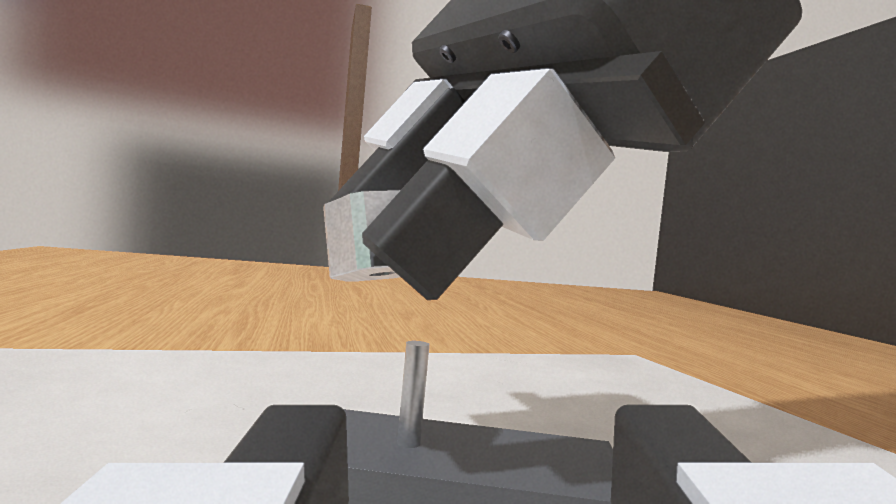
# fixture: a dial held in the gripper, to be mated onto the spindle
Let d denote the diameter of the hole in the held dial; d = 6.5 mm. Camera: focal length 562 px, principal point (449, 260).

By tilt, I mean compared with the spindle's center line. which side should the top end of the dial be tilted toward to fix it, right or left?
right

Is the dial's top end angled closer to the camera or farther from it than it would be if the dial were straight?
It's angled farther from the camera.

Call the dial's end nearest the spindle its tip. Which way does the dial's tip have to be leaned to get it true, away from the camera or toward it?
Away

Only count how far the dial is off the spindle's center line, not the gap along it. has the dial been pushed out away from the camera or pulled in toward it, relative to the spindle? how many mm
pulled in toward the camera, 11 mm

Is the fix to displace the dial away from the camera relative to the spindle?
Yes

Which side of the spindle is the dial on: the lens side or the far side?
the lens side

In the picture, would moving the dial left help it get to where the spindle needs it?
No
